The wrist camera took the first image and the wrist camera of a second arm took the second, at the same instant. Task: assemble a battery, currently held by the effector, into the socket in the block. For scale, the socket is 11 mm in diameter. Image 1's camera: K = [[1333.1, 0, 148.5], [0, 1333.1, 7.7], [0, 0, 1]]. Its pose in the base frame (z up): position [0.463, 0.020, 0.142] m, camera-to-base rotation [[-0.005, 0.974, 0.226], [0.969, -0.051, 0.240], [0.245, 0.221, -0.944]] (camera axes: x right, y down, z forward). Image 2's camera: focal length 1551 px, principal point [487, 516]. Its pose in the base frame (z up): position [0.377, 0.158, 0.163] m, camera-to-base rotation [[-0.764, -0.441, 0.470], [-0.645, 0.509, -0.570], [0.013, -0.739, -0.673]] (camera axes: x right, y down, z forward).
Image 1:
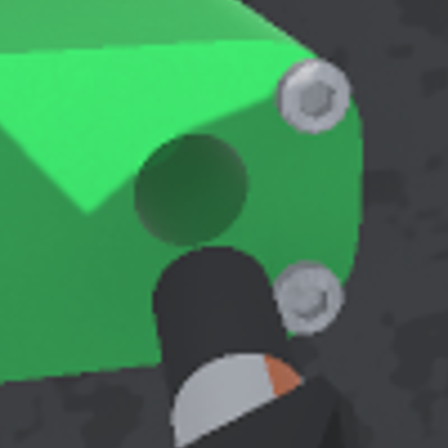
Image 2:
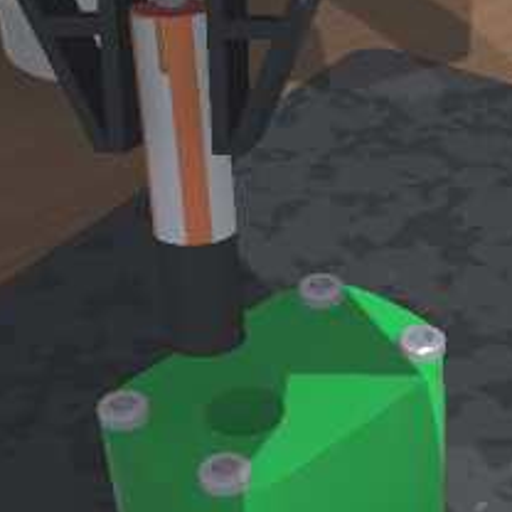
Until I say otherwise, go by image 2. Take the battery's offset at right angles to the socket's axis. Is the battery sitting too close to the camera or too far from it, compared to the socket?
Too far
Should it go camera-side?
Yes.
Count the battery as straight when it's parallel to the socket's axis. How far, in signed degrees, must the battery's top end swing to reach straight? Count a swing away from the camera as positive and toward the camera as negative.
-11°
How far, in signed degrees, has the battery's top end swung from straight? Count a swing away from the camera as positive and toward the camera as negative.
+11°
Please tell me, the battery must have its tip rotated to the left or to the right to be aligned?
To the right.
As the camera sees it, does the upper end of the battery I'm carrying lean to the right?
Yes
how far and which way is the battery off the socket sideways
3.9 mm left
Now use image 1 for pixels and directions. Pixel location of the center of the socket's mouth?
[191, 190]
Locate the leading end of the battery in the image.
[211, 295]
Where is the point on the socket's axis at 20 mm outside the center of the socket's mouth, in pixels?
[262, 280]
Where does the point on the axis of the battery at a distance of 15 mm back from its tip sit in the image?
[239, 404]
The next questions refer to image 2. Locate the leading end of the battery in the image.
[206, 342]
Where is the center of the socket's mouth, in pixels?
[244, 411]
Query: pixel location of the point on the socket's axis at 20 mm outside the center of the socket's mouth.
[229, 287]
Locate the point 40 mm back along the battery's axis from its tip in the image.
[176, 39]
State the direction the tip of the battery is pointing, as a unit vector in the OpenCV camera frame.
[0.00, 0.86, 0.51]
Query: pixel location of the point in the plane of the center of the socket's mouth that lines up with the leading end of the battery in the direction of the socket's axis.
[213, 389]
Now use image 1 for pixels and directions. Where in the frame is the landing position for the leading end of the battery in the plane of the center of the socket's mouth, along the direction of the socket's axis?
[186, 258]
